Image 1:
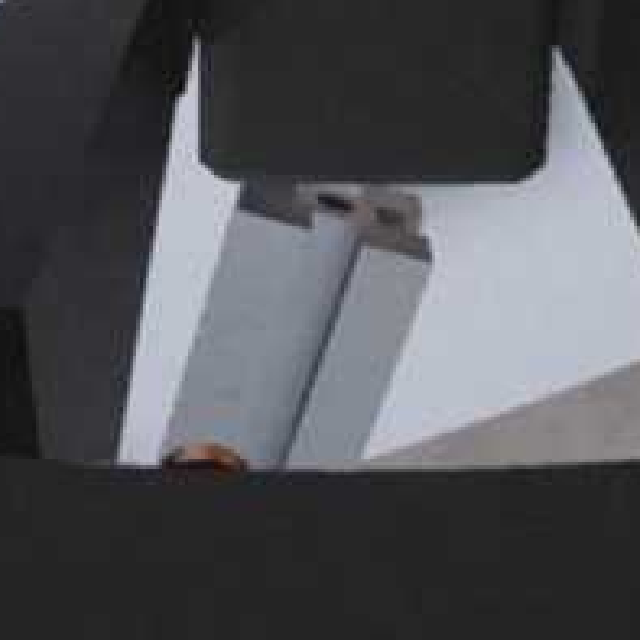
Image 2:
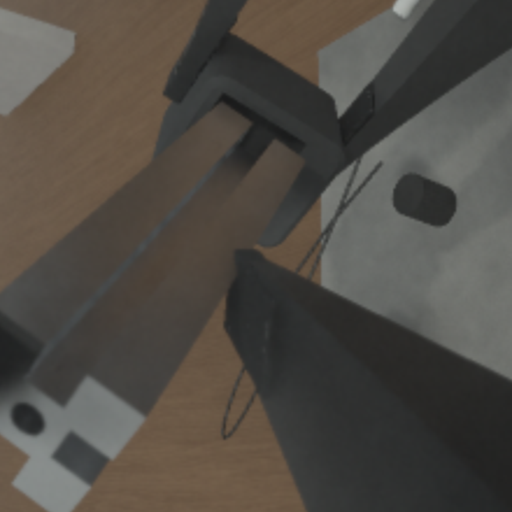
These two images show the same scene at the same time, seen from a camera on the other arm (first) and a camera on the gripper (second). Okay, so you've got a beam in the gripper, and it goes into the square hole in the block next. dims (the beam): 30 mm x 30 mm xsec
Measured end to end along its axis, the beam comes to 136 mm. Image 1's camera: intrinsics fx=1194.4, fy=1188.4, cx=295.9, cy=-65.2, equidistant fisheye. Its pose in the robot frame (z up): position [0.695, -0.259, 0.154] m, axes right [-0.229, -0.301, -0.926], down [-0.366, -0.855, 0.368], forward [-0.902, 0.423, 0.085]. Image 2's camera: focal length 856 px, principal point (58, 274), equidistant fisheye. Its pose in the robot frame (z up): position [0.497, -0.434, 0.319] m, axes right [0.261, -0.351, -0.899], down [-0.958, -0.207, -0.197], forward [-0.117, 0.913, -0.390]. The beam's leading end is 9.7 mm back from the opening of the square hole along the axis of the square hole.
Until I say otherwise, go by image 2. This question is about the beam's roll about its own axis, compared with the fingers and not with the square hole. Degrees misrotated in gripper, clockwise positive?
+26°
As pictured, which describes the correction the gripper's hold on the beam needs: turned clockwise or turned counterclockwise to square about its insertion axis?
It needs to be turned counterclockwise.
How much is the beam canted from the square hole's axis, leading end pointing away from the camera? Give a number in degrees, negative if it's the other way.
9
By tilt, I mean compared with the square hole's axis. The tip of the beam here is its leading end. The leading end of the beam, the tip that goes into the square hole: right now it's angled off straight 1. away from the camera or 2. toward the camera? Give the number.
1
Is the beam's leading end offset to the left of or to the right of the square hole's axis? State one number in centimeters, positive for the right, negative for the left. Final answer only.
0.0
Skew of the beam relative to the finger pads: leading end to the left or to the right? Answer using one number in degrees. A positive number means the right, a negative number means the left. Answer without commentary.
25
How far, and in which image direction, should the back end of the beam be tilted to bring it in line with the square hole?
13° to the right
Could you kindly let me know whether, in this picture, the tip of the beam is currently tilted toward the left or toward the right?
The tip is tilted toward the right.
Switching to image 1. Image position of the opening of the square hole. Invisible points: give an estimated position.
(337, 145)
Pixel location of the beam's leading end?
(336, 203)
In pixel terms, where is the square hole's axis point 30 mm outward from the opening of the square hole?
(332, 316)
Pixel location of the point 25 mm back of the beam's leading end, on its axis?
(291, 337)
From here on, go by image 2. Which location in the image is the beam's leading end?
(237, 170)
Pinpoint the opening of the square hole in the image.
(238, 155)
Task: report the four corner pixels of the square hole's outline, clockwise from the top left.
(222, 92), (307, 144), (252, 215), (171, 167)
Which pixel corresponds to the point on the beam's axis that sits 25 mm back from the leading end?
(215, 197)
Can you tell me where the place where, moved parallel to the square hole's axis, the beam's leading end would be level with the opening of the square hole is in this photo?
(238, 155)
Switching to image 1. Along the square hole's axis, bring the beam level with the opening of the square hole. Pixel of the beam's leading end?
(337, 145)
